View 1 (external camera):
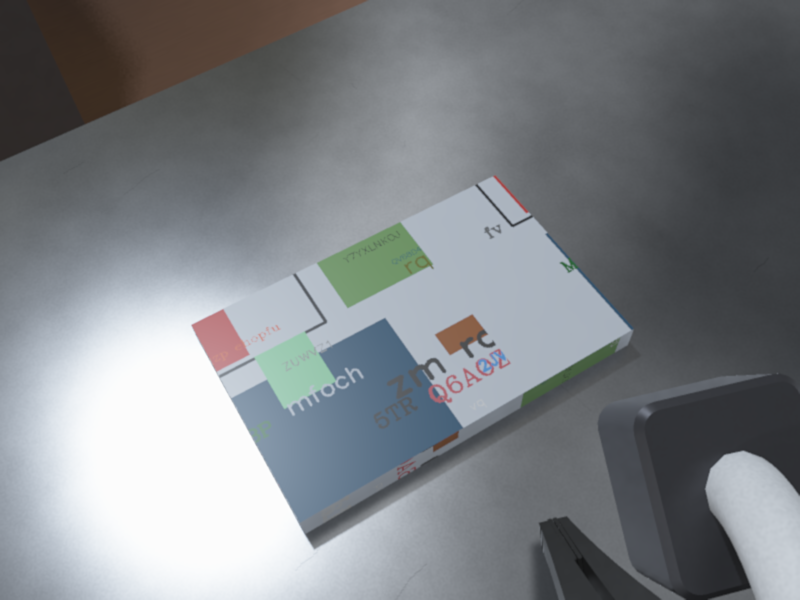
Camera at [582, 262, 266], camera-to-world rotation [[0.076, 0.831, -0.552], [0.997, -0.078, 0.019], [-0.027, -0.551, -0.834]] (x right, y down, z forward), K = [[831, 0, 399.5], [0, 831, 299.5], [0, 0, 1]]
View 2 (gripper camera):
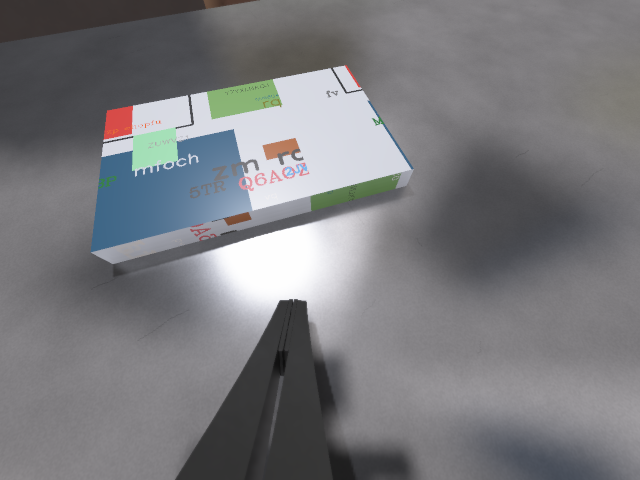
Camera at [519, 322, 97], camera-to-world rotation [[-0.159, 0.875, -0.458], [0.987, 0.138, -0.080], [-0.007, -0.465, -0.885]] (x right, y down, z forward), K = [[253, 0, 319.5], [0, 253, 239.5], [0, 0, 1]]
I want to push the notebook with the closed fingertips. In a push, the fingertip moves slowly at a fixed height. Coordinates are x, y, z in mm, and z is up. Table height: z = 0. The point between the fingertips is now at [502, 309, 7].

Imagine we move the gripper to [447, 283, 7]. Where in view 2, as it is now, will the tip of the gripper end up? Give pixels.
[262, 179]

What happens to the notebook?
It slides along with almost no turn.

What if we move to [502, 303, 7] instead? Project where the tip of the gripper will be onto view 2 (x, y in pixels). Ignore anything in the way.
[278, 307]

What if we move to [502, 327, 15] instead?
[346, 313]
